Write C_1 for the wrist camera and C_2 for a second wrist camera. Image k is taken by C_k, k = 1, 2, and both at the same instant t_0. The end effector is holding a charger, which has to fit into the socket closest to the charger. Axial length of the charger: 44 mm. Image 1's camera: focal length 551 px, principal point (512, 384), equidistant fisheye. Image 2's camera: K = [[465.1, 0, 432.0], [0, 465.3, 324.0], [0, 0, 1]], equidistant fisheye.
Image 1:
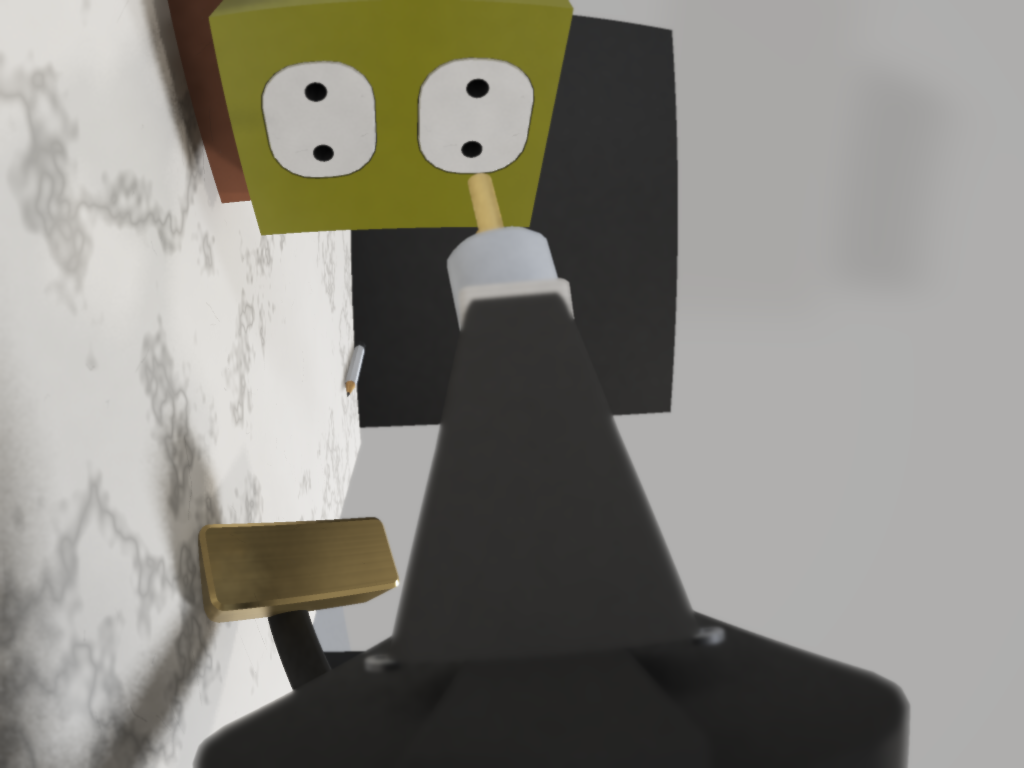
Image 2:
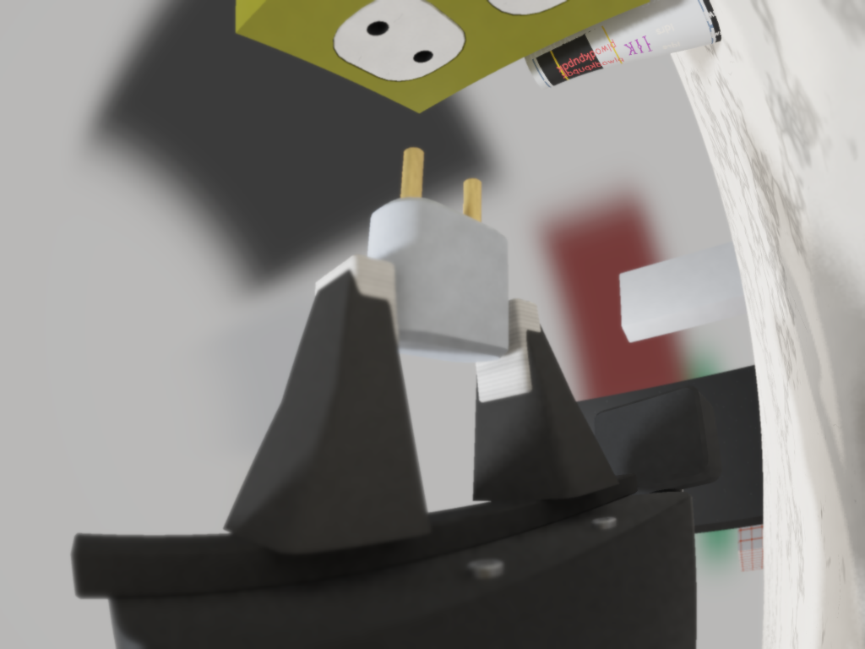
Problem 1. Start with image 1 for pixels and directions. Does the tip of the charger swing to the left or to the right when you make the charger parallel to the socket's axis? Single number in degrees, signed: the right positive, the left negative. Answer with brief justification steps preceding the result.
Tip at (482, 206)
10 mm back along its center line: (492, 247)
If it were straight, that would be at (486, 240)
The difference has a component of 4.9 px to the right
At about 5.23 px/mm, that's 4.9 / 5.23 = 0.9 mm
Its rear end leans asin(0.9 / 10) = 5° that way, so its tip points to the left
Answer: 5
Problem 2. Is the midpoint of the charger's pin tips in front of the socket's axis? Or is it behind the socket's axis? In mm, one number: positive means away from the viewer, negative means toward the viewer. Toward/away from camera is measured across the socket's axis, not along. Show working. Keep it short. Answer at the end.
Image 1: tip at (482, 206), socket at (474, 119)
Image 2: tip at (444, 166), socket at (401, 43)
Let g be the gap along the axis, d the offset away from image 1's camera, and s the offset to the right in image 1
s ≈ -0.7 mm
In image 1 it looks 17.7 mm out along the axis: 0.53 g + 0.85 d = 17.7
In image 2 it looks 30.7 mm out along the axis: 0.76 g - 0.49 d + 0.43 s = 30.7
Solving: g = 38.7 mm, d = -3.3 mm
Answer: -3.3
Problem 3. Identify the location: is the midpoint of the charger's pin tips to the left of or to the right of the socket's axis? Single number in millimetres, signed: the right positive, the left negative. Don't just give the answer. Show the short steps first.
Tip at (482, 206), socket at (474, 119)
Gap along the axis ≈ 38.6 mm
Pushed straight in, it lands at (470, 109)
Its miss has a component of 3.0 px to the left
Scale that way ≈ 3.96 px/mm
Offset = 3.0 / 3.96 = 0.8 mm
Answer: -0.8
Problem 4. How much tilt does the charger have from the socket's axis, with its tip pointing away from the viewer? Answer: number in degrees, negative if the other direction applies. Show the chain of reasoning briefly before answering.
If it were straight, the charger would be seen about 41° from end-on
It's seen about 56° from end-on
Its rear end leans 56 - 41 = 15° away from the viewer, so its tip points toward the viewer
Answer: -15
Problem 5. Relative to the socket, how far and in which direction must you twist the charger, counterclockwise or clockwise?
Twist it 11° clockwise.
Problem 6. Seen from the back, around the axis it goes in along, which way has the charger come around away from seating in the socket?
Counterclockwise
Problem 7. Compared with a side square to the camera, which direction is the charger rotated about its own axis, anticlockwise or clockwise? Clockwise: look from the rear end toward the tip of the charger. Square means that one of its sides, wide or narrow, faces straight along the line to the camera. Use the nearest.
Clockwise
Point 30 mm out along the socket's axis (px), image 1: (484, 192)
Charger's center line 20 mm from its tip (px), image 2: (442, 244)
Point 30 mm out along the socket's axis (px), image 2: (424, 134)
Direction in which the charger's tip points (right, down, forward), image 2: [0.04, -0.98, 0.21]
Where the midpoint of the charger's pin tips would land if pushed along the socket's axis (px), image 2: (413, 45)
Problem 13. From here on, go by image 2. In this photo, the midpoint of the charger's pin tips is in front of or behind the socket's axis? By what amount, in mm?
2.1 mm behind
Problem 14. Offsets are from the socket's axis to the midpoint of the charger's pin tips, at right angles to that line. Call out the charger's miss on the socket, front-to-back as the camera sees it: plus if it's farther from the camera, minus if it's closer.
+2.1 mm
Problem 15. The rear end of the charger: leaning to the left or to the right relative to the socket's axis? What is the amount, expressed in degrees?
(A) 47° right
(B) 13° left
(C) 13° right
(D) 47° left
B
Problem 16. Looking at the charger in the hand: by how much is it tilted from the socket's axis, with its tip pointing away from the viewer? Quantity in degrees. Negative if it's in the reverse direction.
8
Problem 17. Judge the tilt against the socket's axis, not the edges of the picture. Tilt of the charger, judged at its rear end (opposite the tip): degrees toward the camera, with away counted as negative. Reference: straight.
8°
